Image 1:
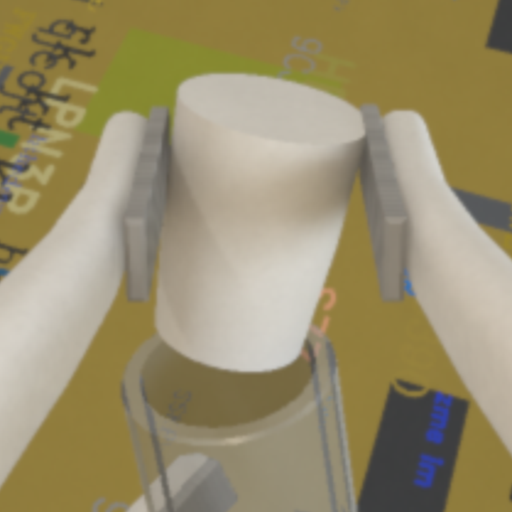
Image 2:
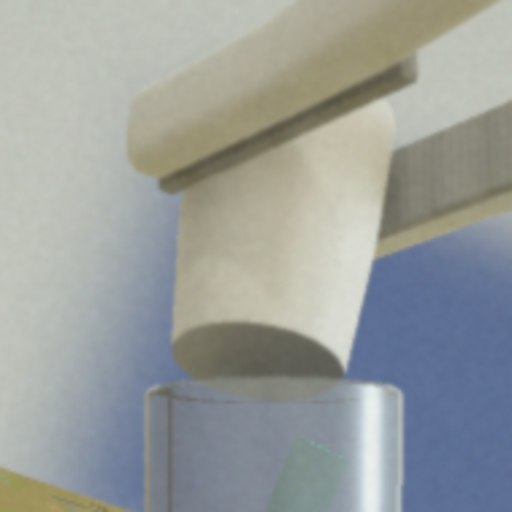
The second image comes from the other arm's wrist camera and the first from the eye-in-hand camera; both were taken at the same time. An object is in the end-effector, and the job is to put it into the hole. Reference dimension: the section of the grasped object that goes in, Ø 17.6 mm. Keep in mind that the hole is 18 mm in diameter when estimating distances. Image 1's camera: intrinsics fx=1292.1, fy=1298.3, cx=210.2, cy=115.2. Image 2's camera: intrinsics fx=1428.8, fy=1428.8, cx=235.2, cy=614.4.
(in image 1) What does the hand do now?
Tilt the object's rear end 19 degrees left and 6 degrees toward the camera, pivoting on its leading end. Shift the object 1 mm left and 2 mm toward the camera. Then push it straight in.
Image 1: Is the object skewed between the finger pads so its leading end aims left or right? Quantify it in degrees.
Left, 11 degrees
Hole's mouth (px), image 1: (227, 367)
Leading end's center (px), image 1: (228, 331)
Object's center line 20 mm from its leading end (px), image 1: (265, 149)
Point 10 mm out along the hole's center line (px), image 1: (212, 285)
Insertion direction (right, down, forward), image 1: [0.15, 0.88, 0.44]
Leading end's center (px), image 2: (257, 363)
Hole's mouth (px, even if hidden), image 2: (273, 391)
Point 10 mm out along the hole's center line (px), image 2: (273, 273)
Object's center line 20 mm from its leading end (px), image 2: (287, 163)
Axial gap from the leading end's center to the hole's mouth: 3 mm
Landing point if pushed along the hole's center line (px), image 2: (257, 394)
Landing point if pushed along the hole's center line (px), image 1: (232, 352)
